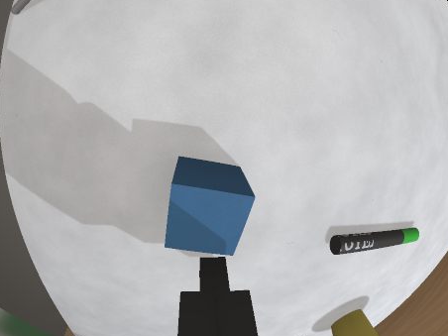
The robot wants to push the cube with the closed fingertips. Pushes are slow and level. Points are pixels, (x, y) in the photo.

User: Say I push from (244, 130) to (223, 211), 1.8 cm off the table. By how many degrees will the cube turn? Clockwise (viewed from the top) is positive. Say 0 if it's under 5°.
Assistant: 26
